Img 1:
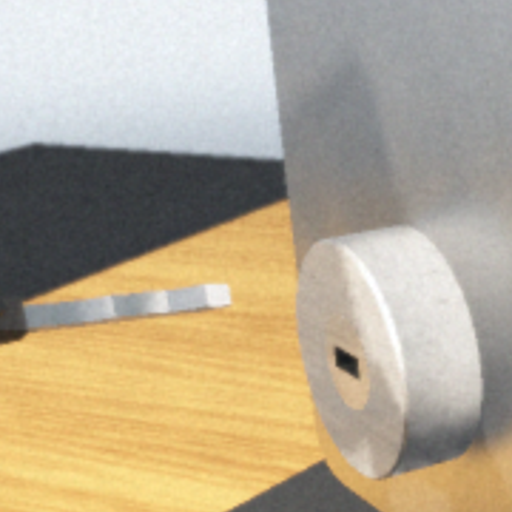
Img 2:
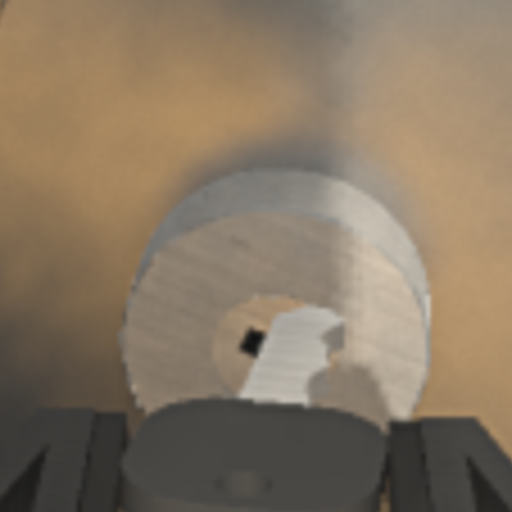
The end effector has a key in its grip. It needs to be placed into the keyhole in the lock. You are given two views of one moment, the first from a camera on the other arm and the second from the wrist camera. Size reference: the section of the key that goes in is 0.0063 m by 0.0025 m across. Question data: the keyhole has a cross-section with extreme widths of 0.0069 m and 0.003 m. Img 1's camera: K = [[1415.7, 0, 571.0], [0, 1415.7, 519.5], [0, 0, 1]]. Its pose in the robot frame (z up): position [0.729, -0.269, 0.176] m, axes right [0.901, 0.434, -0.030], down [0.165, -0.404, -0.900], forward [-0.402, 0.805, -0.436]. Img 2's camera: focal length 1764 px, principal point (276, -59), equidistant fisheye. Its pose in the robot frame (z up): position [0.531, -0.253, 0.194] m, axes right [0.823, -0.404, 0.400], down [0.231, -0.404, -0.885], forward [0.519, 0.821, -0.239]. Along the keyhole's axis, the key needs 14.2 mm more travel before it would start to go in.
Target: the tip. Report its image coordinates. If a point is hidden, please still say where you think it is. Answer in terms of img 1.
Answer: (227, 295)

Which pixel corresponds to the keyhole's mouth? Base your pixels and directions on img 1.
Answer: (347, 362)

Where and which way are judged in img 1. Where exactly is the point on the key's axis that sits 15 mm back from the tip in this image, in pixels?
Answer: (96, 311)

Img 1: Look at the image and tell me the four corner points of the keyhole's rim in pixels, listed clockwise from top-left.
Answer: (334, 344), (358, 358), (360, 380), (336, 366)

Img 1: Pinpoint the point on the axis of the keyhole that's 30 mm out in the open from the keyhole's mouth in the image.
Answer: (111, 417)

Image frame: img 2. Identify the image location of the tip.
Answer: (316, 319)

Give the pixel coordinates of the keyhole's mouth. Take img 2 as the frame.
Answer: (274, 351)

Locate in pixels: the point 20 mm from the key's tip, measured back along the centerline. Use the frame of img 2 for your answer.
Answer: (281, 407)

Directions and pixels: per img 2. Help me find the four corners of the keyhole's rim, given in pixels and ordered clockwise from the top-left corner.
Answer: (248, 325), (312, 352), (300, 376), (237, 350)

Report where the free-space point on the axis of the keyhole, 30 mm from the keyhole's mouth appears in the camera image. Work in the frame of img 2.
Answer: (251, 510)

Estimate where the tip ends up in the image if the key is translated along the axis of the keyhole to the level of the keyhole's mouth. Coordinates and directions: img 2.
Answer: (322, 255)

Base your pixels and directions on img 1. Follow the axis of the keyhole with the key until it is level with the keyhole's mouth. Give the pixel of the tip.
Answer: (338, 273)

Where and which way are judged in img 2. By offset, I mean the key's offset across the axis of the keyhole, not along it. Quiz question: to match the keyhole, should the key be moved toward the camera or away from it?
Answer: Away from it

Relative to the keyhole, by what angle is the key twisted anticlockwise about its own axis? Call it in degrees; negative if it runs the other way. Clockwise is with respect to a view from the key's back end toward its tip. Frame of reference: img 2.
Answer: 22

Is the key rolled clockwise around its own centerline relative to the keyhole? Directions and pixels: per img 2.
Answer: No

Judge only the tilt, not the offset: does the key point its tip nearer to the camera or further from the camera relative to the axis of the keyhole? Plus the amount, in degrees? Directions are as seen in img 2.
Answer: 4° further

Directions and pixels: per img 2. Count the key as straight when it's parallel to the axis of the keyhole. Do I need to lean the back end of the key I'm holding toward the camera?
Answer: No.
